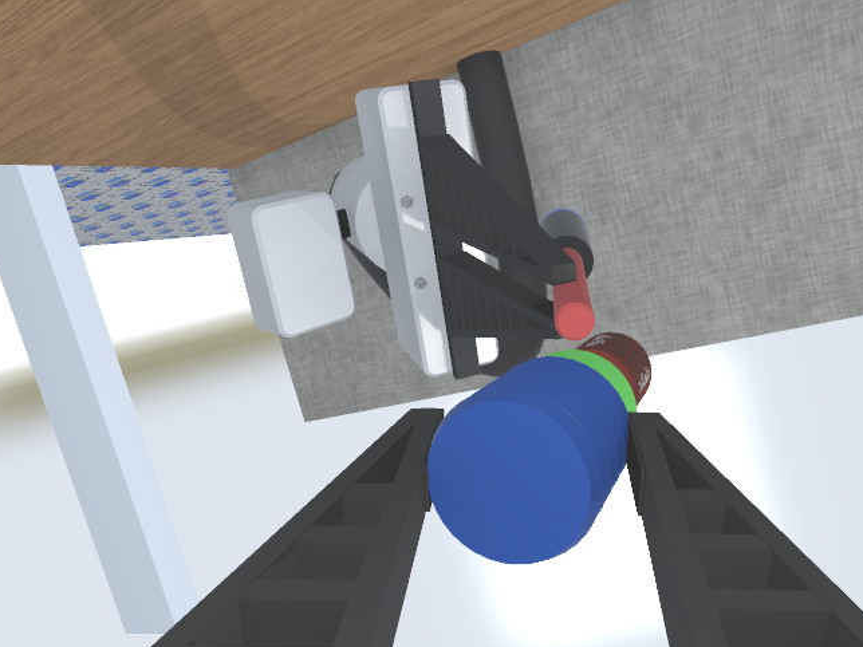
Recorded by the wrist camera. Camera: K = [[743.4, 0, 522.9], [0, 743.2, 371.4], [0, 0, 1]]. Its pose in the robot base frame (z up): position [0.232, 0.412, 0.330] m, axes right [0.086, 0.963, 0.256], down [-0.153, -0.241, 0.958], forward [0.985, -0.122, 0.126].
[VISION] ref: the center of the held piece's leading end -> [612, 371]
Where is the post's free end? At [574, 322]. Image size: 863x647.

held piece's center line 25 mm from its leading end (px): [586, 398]
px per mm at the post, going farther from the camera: 3.7
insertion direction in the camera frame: [0.02, -0.38, 0.92]
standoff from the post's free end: 26 mm
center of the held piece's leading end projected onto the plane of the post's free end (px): [603, 332]
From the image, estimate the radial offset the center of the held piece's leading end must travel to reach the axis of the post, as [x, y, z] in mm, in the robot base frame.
[-1.1, -6.4, -4.4]
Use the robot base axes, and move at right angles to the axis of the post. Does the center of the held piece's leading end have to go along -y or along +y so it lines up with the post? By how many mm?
6 mm -y
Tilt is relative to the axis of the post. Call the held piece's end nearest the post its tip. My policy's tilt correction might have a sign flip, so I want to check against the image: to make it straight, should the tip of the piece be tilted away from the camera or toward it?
The tip should be tilted toward the camera.
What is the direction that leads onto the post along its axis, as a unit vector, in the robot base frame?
[0.97, 0.00, -0.24]
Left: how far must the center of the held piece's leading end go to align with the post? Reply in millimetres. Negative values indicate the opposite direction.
7
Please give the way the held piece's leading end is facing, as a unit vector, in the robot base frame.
[0.97, 0.24, -0.01]
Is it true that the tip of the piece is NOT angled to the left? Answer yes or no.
yes
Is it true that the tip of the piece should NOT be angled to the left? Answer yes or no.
no
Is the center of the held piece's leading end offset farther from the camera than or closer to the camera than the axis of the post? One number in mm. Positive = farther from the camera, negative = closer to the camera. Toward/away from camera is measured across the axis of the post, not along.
4
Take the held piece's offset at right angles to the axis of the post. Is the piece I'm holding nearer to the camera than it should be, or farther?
It's farther than it should be.
